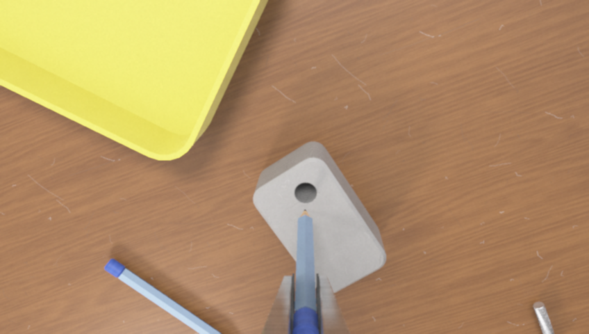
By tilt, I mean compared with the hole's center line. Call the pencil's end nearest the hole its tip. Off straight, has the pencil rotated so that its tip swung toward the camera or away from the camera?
Away from the camera
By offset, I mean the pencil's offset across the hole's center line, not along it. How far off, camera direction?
8.2 mm too far from the camera.
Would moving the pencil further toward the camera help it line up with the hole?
Yes
